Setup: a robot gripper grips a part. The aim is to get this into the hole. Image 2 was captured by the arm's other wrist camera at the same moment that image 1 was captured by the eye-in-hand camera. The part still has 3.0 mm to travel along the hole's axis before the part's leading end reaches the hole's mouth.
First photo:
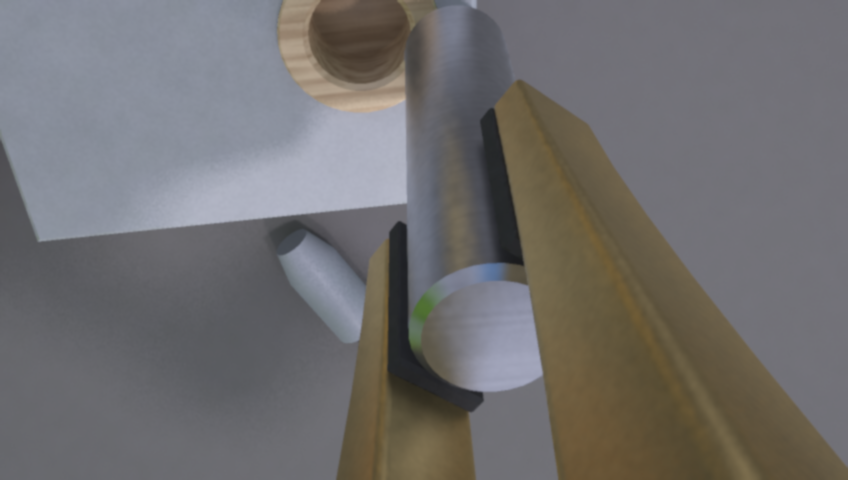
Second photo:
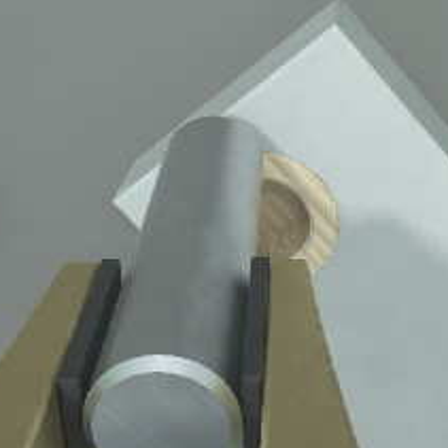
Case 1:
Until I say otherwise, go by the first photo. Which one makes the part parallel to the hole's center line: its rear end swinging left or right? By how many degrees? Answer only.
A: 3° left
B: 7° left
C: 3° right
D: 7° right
C

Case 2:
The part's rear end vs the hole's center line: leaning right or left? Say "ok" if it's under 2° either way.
Left

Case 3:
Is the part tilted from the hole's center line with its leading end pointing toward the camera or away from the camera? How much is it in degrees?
3° toward

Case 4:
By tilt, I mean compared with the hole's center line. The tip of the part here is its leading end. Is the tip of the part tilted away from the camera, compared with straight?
No

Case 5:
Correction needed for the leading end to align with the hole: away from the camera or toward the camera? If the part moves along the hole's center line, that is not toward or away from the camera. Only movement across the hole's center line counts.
Toward

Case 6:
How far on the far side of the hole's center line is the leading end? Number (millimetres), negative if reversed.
3.8
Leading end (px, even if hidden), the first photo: (455, 52)
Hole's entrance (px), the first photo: (359, 37)
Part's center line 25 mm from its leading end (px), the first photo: (465, 125)
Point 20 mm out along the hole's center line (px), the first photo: (360, 82)
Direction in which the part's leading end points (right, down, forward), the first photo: [-0.02, -0.57, 0.82]
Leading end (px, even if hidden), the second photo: (214, 159)
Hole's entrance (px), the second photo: (262, 224)
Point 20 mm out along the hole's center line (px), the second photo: (248, 284)
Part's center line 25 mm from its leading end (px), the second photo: (200, 229)
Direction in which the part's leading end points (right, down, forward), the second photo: [-0.01, -0.36, 0.93]
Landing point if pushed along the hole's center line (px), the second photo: (217, 152)
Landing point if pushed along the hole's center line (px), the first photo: (453, 45)

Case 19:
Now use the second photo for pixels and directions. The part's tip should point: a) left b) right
b

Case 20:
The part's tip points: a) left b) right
a
